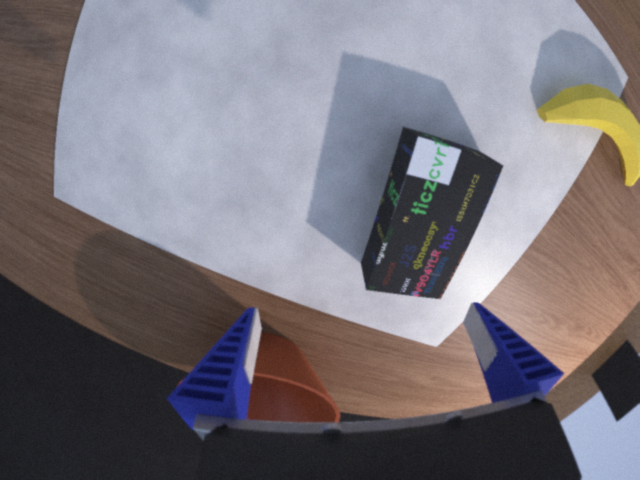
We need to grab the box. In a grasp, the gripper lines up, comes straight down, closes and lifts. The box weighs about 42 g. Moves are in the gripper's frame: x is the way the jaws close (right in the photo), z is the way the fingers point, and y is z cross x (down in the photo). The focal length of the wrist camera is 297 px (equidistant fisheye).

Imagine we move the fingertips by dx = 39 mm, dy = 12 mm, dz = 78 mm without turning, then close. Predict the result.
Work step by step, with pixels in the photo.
Open fingertips: [342, 242] and [468, 242]
Their height above the table: 13 mm
Way in: clear.
The fingers overlap it by 17 mm from their tips.
Width at the pads: 59 mm
Once gripped, the pads press on it about 10° from head-on.
Weight: about 42 g
Center of mass: [426, 219], 18 mm horizontally from the middle of where it's gripped
The pads can hold that.
Answer: It's held firmly, and lifts cleanly.

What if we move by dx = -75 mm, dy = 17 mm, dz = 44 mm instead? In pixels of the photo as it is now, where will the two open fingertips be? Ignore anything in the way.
[157, 279] and [299, 283]

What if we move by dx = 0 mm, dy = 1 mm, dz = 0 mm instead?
[260, 320] and [465, 314]
